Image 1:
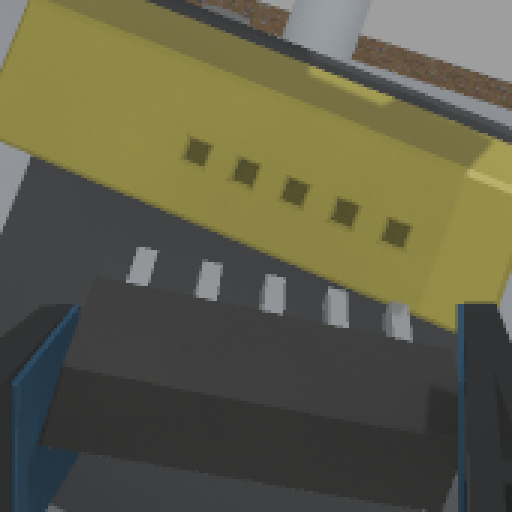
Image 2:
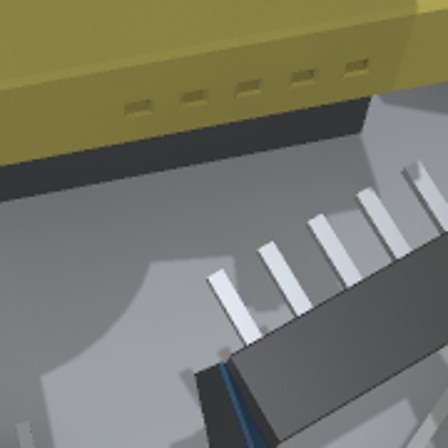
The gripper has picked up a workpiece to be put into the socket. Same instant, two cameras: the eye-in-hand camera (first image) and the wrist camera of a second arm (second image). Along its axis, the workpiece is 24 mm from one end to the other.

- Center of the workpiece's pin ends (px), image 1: (273, 284)
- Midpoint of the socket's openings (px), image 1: (294, 193)
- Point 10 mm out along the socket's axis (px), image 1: (275, 213)
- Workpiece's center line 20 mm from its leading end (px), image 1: (263, 413)
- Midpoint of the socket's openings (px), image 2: (249, 88)
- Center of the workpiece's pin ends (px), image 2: (313, 219)
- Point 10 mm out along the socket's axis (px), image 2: (266, 148)
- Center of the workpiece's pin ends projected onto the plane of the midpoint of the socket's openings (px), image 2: (276, 98)
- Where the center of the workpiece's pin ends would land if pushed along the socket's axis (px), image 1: (311, 233)

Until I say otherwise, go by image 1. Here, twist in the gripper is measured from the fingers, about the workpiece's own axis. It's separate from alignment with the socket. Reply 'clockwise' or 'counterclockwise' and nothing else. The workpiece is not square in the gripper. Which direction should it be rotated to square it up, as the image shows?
counterclockwise

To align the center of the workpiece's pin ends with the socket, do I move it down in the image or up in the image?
Up

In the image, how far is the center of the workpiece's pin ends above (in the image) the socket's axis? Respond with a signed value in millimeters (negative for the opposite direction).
-5.5

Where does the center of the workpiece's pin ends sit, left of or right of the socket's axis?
Right

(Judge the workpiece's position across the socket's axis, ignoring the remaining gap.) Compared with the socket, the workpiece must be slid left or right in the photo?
Left

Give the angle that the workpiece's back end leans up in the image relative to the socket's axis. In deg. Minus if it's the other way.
-16

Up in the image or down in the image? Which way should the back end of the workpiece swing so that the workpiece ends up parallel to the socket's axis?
Up

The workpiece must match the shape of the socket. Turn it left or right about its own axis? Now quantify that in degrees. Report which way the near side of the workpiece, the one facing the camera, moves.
Right, 1 degree

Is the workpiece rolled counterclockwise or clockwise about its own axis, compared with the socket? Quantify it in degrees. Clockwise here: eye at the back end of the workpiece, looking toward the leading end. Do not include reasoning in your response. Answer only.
Counterclockwise, 1 degree

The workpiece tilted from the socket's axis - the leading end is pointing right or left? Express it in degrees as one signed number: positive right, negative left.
-13

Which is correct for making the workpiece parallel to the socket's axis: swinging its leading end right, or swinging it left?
Right

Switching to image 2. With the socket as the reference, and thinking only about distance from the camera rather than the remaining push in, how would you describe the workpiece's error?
Further from the camera than the target

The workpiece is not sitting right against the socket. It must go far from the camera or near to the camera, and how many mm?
Near to the camera, by 5.1 mm.
